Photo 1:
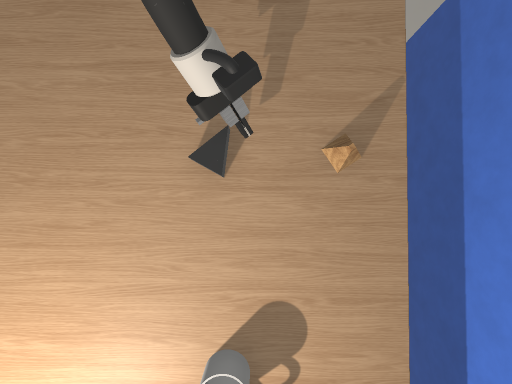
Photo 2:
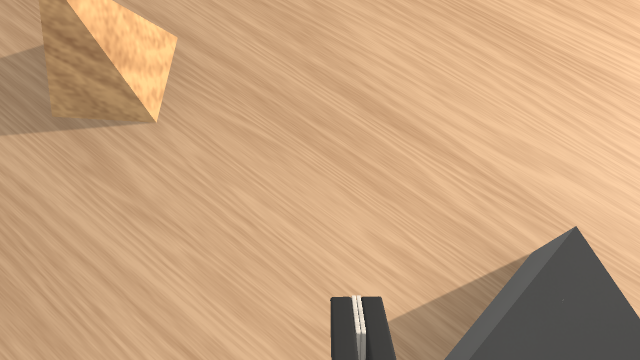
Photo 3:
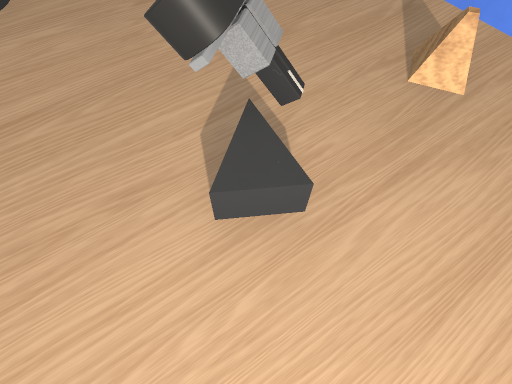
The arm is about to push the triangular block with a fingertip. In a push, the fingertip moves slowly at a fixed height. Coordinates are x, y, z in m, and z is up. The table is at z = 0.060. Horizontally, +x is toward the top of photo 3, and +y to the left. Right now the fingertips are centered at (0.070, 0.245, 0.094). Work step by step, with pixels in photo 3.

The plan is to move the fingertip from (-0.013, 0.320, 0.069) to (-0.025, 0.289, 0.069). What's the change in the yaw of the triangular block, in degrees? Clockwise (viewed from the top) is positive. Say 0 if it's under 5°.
Center of mass: (256, 170)
Path: (191, 201) to (234, 217)
Looking along the push, its line passes 0.036 m right of the center of mass.
Pushing on the right turns it counterclockwise.
Answer: -25
